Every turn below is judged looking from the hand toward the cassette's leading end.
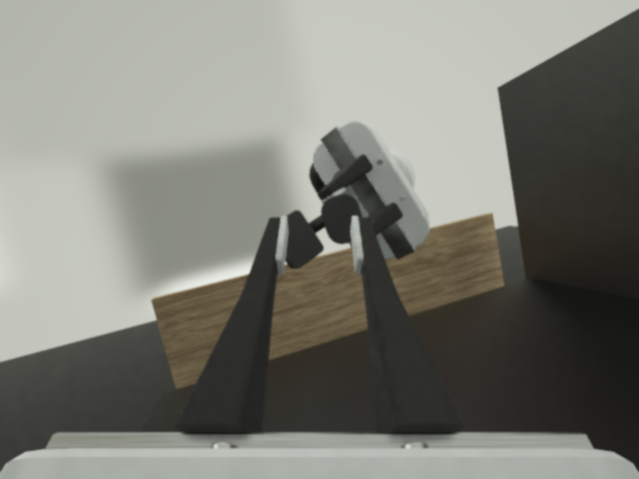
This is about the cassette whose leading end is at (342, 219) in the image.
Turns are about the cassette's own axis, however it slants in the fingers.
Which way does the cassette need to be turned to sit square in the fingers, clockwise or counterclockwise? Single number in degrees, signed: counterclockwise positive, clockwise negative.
-15.0
